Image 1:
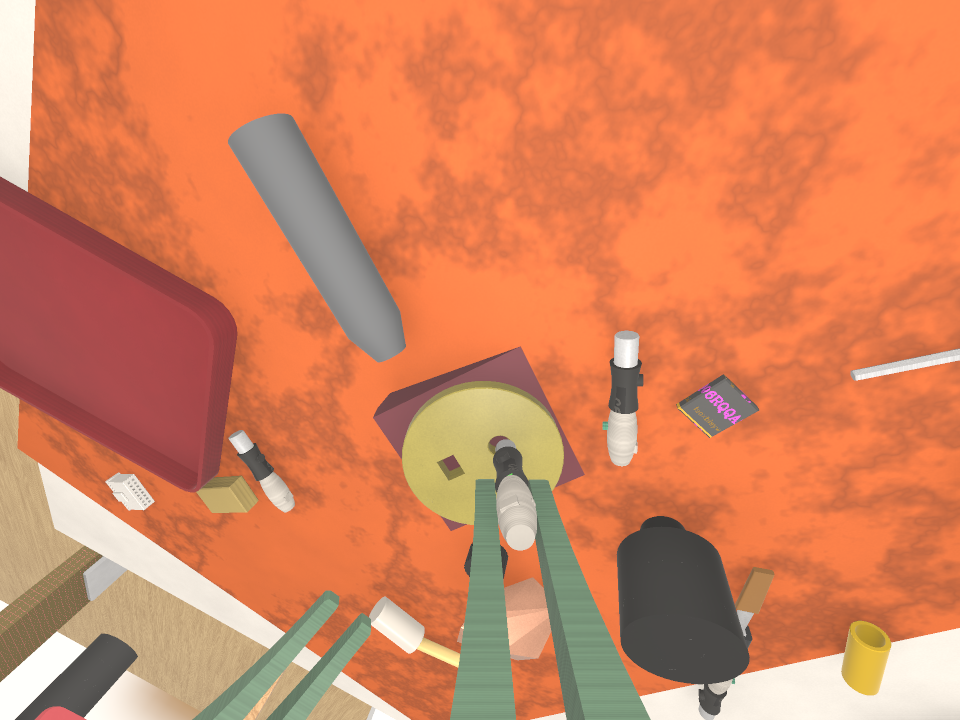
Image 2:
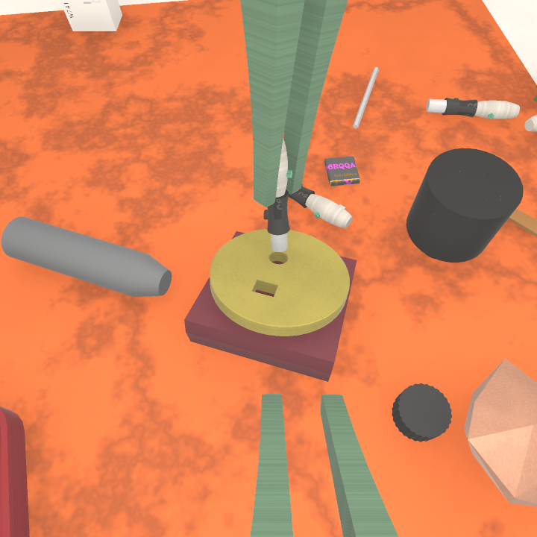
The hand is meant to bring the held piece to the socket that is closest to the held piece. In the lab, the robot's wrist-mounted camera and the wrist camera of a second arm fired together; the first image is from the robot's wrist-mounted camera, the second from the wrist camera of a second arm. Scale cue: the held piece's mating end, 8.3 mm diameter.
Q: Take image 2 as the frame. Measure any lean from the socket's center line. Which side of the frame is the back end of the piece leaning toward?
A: Left

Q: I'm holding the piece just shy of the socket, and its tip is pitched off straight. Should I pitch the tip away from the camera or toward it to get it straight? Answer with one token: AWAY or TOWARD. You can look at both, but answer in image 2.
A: AWAY

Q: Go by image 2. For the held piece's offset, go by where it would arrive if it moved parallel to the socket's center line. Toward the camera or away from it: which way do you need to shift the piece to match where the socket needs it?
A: Toward

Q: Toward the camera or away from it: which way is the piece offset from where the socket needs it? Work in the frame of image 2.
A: Away
